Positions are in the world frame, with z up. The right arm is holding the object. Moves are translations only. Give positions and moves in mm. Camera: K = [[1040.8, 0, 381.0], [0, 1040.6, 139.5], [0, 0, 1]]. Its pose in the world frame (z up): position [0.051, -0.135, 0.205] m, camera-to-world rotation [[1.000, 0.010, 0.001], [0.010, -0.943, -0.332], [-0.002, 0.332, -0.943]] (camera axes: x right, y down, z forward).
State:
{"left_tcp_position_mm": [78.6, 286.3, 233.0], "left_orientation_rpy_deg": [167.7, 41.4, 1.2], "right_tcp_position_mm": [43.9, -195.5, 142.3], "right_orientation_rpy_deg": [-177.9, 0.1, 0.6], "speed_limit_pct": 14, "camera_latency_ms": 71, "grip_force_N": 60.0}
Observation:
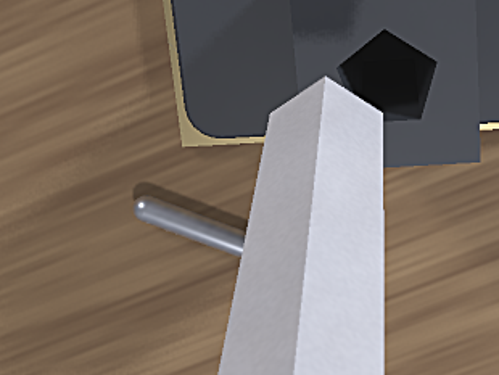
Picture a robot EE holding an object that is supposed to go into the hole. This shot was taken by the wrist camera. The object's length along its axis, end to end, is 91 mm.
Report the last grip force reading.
60.0 N
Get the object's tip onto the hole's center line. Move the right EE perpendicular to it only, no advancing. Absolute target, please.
[52.3, -194.4, 142.3]
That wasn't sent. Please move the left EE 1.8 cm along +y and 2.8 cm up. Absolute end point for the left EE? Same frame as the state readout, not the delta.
[78.6, 304.3, 261.0]
